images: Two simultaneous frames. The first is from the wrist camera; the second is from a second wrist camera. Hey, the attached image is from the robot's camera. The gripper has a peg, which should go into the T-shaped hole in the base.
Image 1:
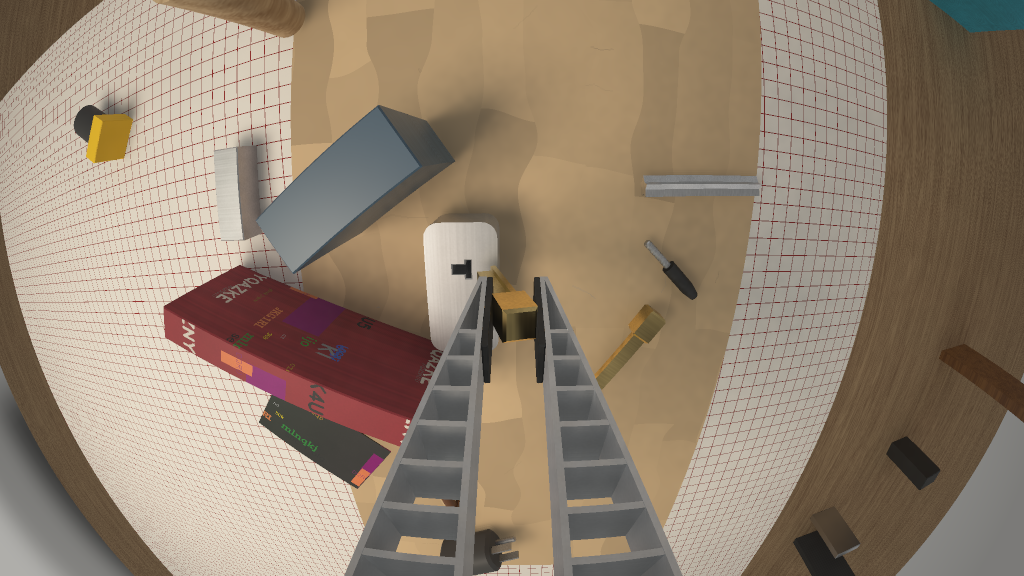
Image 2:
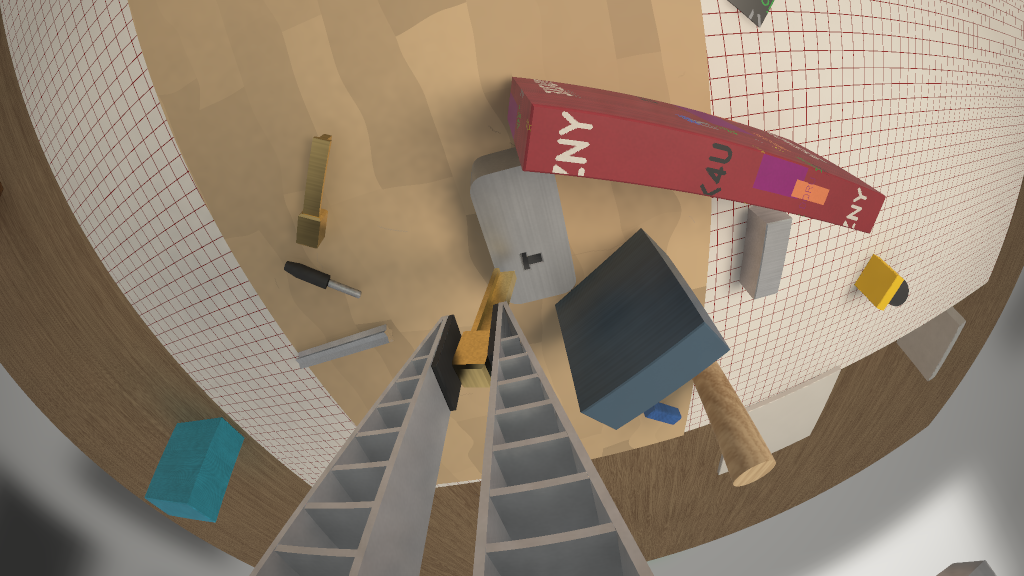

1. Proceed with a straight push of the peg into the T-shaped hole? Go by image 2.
No. Swing the peg's rear end 15 degrees right, pivoting on its leading end. Shift the peg 11.0 mm right and 0.8 mm to the near side. Then slide it straight in.
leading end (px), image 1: (486, 275)
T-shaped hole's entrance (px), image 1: (461, 269)
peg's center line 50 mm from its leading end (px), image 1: (520, 325)
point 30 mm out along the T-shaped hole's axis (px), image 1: (451, 293)
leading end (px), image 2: (506, 275)
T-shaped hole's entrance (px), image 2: (532, 260)
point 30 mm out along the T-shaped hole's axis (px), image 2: (541, 307)
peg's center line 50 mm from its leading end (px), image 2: (472, 376)
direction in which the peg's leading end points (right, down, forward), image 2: [0.19, -0.63, 0.76]
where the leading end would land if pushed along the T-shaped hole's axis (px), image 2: (505, 266)
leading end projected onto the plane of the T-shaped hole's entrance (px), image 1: (487, 270)
